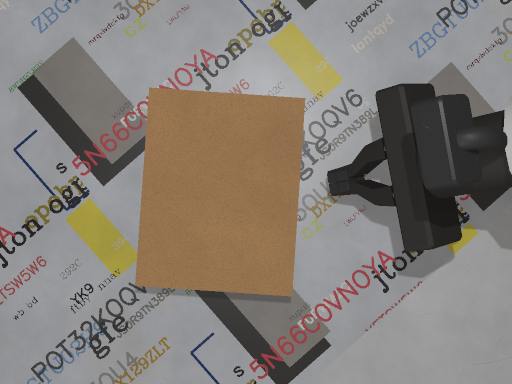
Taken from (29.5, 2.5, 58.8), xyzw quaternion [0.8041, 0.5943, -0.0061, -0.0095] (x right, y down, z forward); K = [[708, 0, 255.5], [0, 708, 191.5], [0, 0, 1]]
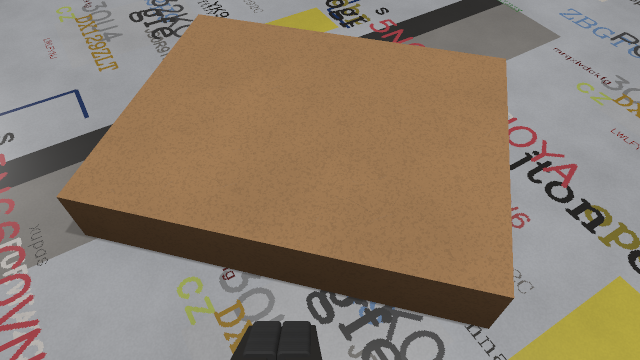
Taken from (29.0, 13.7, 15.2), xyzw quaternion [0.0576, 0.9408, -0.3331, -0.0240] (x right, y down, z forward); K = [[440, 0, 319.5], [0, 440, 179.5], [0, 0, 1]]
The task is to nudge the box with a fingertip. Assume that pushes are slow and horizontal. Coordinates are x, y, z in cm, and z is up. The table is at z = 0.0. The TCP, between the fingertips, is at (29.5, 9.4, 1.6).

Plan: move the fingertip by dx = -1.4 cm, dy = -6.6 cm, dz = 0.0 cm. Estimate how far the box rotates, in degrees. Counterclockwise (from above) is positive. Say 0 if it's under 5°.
0

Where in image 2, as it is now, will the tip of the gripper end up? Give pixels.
(305, 181)

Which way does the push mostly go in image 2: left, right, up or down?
up

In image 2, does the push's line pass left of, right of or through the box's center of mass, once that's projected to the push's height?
Through it

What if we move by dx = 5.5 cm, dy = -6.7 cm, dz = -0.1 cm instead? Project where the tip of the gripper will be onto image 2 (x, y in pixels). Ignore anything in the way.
(127, 198)

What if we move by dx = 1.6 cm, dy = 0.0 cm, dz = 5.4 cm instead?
(186, 281)

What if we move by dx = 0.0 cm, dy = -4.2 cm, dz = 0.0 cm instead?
(274, 238)

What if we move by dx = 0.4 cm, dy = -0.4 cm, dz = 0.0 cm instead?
(267, 344)
